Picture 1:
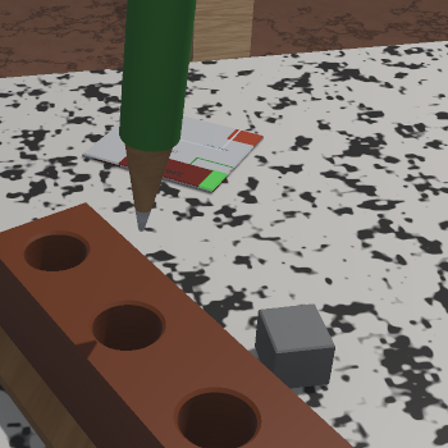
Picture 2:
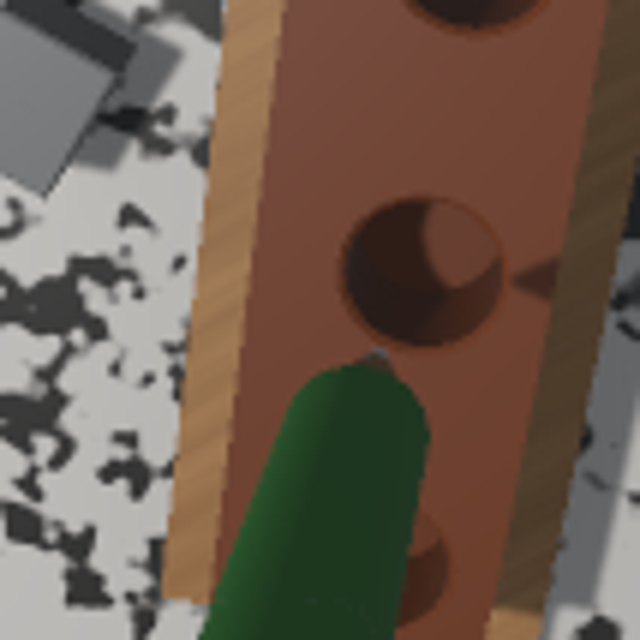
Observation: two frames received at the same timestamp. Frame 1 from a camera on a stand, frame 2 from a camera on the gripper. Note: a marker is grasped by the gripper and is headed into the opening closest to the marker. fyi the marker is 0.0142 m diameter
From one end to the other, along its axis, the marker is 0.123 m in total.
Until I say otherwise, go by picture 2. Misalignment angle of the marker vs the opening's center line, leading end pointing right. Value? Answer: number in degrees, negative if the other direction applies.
2
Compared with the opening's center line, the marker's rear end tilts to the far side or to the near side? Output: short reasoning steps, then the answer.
Leading end at (379, 353)
50 mm back along its center line: (333, 515)
If it were straight, that would be at (339, 569)
The difference has a component of 50.5 px to the near side
At about 10.1 px/mm, that's 50.5 / 10.1 = 5.0 mm
Its rear end leans asin(5.0 / 50) = 6° that way, so its leading end points to the far side
=> Near side
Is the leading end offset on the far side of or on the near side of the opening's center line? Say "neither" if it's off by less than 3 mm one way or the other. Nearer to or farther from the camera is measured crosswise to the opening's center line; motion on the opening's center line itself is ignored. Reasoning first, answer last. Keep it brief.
Picture 2: leading end at (379, 353), opening at (423, 277)
Picture 1: leading end at (141, 229), opening at (127, 324)
Let g be the gap along the axis, d the offset away from picture 2's camera, and s the offset to the right in picture 2
s ≈ -3.6 mm
In picture 2 it looks 9.0 mm out along the axis: 0.35 g + 0.94 d + 0.02 s = 9.0
In picture 1 it looks 23.8 mm out along the axis: 0.76 g + 0.56 d - 0.33 s = 23.8
Solving: g = 31.2 mm, d = -2.0 mm
=> neither
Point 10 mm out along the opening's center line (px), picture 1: (126, 296)
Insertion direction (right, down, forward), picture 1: [0.03, 0.77, 0.64]
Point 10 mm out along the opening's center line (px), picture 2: (419, 306)
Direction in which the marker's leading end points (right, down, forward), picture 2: [0.14, -0.45, 0.88]
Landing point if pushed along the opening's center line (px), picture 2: (396, 257)
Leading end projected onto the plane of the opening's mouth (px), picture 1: (141, 323)
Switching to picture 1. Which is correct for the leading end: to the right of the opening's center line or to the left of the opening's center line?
Right
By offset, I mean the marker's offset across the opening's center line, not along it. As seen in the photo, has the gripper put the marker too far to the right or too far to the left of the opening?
It has put it too far to the right.
